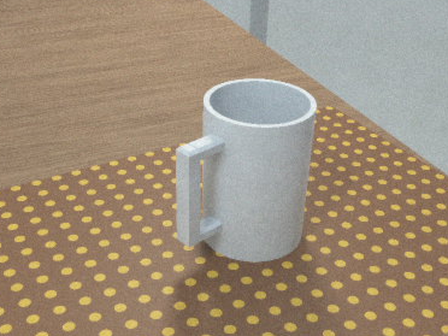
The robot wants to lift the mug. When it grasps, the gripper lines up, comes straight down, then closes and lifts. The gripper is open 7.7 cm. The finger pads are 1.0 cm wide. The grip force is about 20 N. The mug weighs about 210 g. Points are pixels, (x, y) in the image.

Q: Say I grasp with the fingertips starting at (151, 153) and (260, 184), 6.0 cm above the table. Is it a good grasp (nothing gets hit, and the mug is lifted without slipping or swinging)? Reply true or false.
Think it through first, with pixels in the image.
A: Way in: a finger hits the mug at (266, 125).
Answer: false
